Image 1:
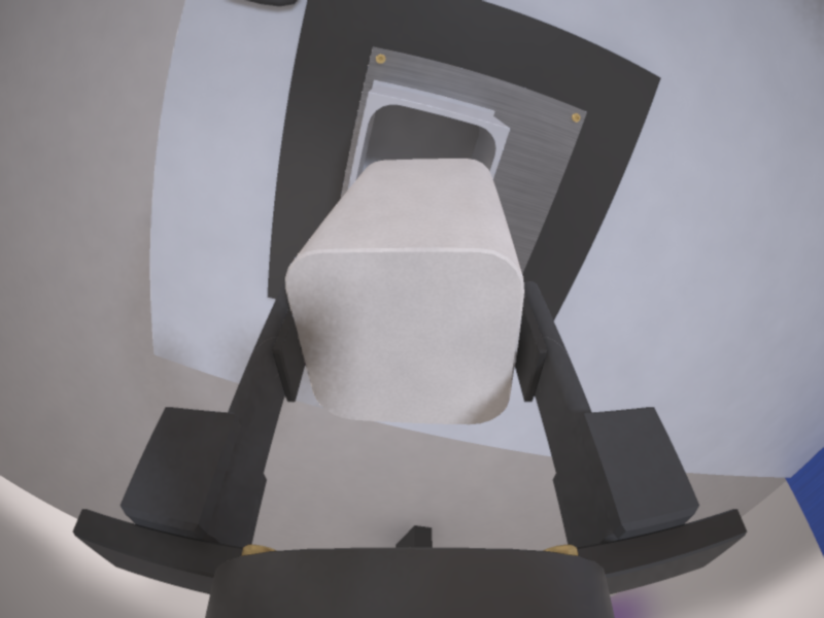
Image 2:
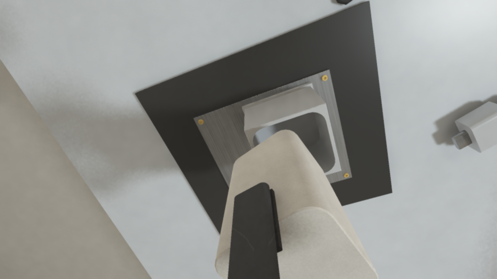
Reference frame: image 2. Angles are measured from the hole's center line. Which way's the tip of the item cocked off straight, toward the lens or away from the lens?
Away

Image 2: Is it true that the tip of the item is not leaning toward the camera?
Yes

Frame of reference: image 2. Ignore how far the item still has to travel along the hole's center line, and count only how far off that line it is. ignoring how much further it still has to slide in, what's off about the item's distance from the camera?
it's too far

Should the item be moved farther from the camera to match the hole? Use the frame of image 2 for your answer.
No

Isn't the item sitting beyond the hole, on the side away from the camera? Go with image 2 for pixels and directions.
Yes

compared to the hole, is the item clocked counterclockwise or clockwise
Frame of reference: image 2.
counterclockwise

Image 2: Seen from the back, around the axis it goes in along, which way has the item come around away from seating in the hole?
Counterclockwise

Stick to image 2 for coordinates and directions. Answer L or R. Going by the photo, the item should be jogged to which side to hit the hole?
R

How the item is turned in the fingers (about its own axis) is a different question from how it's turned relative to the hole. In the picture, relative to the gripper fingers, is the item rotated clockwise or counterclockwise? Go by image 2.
It's rotated counterclockwise.
